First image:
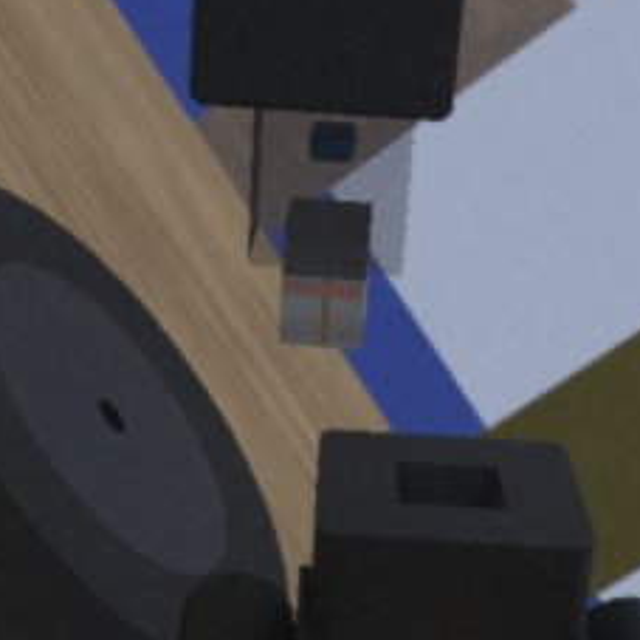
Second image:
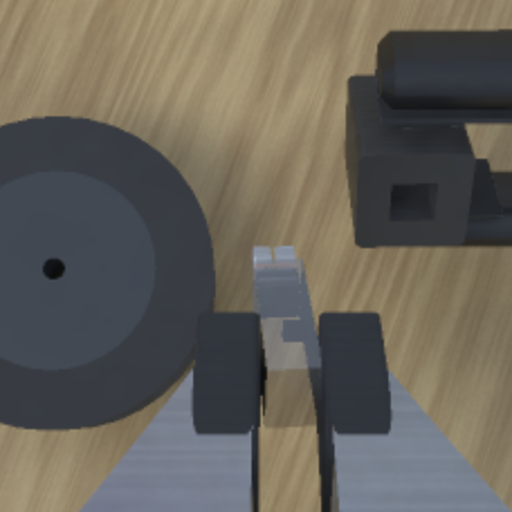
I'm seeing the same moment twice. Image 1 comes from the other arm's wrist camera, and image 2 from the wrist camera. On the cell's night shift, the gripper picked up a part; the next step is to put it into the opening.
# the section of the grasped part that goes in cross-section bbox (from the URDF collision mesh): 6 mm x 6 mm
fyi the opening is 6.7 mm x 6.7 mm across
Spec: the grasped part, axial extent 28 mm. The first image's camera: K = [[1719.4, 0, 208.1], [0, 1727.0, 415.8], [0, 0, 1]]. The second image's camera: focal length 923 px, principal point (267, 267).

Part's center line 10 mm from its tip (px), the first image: (330, 204)
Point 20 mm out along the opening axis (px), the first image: (477, 177)
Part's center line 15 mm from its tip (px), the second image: (282, 329)
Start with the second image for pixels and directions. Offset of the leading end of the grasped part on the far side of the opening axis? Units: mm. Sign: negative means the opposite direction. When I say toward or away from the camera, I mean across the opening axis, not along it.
6.2
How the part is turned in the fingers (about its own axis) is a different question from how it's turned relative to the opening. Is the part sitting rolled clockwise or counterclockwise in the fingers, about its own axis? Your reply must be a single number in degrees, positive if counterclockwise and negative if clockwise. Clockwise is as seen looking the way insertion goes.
-2
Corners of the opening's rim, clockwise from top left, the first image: (394, 460), (497, 466), (506, 509), (397, 503)
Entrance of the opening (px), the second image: (413, 202)
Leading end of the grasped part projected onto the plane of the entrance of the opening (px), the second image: (272, 250)
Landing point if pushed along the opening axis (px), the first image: (320, 366)
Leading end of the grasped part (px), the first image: (322, 331)
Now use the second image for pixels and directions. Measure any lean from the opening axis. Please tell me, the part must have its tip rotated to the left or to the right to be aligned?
To the right.
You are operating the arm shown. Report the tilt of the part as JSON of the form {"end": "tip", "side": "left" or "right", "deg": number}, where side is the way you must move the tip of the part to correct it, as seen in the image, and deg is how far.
{"end": "tip", "side": "right", "deg": 5}
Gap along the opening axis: 2.8 mm
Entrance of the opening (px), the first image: (448, 484)
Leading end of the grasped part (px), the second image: (272, 261)
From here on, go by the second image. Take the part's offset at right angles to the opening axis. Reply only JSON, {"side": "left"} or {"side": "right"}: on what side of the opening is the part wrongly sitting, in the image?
{"side": "left"}
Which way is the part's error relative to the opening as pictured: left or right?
Left
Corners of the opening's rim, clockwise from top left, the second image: (391, 184), (438, 183), (434, 220), (389, 221)
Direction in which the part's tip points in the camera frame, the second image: [-0.09, -0.64, 0.76]
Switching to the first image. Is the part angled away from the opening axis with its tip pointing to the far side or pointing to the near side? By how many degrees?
Far side, 5°
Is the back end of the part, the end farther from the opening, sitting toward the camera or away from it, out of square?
Toward the camera
